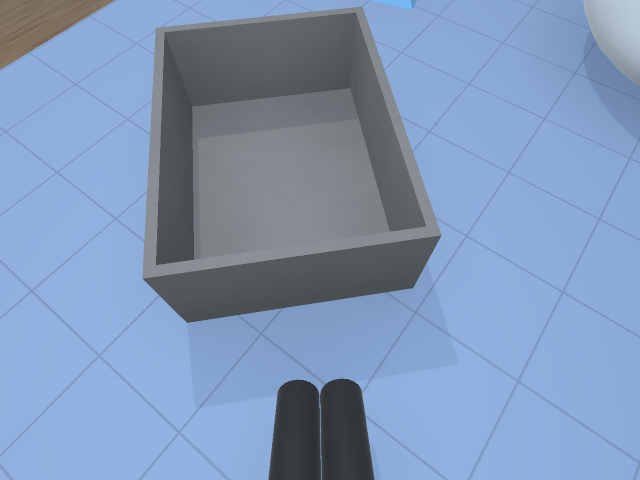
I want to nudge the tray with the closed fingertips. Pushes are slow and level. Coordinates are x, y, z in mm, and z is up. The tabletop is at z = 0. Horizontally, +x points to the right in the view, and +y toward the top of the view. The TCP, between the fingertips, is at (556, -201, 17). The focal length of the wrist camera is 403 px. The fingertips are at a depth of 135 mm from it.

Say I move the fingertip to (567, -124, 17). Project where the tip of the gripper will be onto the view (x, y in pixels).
(346, 210)

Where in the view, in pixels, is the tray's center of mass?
(281, 162)

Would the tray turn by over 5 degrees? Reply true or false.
true
